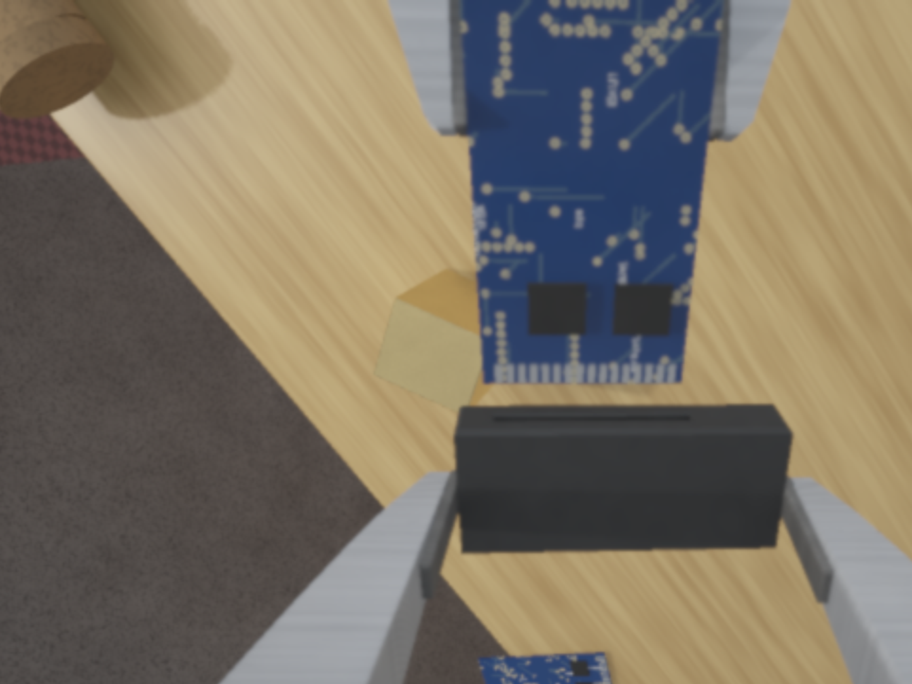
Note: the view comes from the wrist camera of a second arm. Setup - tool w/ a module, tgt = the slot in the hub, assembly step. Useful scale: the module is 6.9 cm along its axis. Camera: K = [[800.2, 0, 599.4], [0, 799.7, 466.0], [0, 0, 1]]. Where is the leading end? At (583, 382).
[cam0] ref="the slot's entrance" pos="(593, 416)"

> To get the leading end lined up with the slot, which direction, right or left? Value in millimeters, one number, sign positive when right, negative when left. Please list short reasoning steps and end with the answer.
Leading end at (583, 382), slot at (593, 416)
Gap along the axis ≈ 7.0 mm
Pushed straight in, it lands at (582, 418)
Its miss has a component of 10.5 px left
Scale that way ≈ 5.55 px/mm
Offset = 10.5 / 5.55 = 1.9 mm
So: 1.9
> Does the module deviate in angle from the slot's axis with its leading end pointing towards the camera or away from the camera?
Away
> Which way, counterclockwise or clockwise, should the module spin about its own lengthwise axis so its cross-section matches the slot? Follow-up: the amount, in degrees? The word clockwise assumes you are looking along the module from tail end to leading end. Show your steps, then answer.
Across its leading end, its midline runs from (483, 382) to (681, 381)
Matched to the slot, that would run from (483, 382) to (681, 381)
So it's rolled about 0°
So: 0°
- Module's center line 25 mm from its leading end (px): (586, 244)
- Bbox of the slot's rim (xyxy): [493, 413, 691, 420]
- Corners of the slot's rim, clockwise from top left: (494, 414), (689, 413), (691, 418), (493, 420)
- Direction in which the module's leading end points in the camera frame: [-0.03, 0.80, 0.60]
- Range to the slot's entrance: 14.5 cm
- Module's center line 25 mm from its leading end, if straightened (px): (585, 237)
